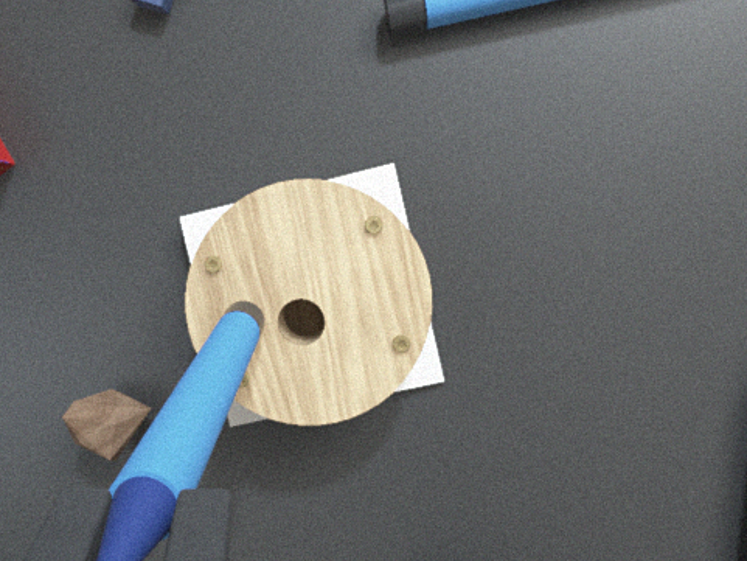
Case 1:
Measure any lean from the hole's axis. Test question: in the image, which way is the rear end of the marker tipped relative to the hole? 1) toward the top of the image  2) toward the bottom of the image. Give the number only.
2
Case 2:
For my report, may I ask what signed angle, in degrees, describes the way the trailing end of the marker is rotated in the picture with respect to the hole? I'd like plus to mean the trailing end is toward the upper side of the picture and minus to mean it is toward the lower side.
-12°
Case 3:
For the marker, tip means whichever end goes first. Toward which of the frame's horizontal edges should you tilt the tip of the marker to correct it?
Toward the bottom edge
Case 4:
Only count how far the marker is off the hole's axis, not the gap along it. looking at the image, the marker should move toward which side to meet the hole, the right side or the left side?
the right side
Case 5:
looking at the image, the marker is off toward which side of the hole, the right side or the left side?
the left side
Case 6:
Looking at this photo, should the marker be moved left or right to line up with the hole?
It should be moved right.
